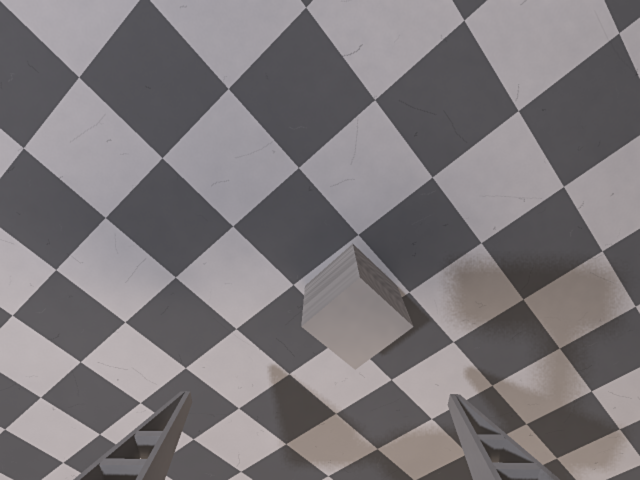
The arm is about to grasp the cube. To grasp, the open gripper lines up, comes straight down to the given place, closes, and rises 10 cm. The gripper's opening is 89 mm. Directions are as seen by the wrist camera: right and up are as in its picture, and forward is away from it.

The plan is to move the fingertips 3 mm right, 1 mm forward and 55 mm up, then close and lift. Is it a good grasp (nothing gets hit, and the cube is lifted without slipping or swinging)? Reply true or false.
false
